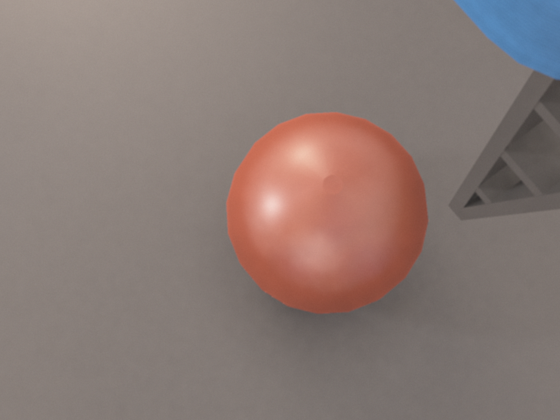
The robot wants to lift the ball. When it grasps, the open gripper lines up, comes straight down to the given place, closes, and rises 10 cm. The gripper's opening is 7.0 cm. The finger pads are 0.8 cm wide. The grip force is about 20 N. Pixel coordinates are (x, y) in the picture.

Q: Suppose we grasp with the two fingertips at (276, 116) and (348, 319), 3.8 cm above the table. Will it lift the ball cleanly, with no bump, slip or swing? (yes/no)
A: yes
